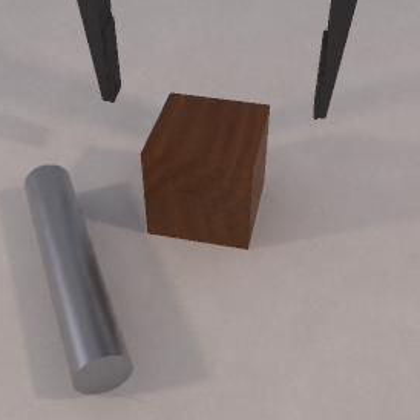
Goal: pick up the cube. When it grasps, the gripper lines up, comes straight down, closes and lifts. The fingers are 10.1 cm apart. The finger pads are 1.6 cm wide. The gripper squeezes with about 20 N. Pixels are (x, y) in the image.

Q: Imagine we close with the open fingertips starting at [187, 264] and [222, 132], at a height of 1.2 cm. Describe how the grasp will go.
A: It's held firmly, and lifts cleanly.
